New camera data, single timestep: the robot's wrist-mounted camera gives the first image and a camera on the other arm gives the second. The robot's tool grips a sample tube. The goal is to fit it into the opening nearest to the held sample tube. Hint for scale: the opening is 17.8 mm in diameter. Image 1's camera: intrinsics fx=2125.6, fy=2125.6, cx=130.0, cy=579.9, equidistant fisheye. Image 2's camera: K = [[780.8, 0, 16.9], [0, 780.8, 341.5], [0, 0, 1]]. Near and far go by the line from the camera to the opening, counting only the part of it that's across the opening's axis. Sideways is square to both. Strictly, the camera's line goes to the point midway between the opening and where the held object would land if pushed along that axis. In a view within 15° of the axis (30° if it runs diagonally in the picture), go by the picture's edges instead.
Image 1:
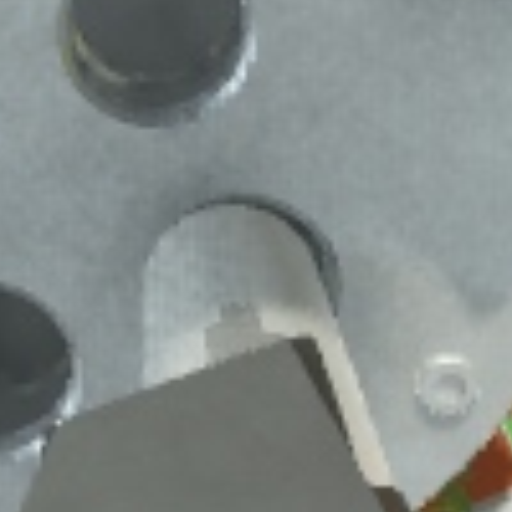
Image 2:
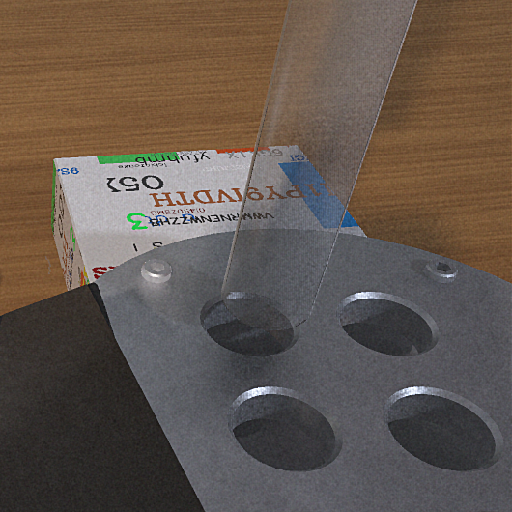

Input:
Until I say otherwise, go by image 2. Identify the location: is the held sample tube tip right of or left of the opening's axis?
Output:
Right

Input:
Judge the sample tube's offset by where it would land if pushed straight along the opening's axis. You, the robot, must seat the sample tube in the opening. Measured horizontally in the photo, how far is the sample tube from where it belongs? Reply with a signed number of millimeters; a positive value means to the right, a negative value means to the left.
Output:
+1.9 mm

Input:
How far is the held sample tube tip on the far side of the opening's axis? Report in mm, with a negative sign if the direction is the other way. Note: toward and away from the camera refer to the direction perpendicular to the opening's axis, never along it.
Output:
-1.7

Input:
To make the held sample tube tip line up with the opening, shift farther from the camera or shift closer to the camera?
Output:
Farther
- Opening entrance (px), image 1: (245, 289)
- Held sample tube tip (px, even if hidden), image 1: (230, 288)
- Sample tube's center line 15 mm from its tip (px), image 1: (237, 328)
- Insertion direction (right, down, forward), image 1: [0.00, -0.37, 0.93]
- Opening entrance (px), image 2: (249, 322)
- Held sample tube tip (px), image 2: (265, 303)
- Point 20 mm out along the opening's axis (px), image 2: (271, 241)
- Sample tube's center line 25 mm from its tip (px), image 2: (296, 192)
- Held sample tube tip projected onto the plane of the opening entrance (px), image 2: (257, 330)
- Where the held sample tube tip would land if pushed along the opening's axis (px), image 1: (227, 272)
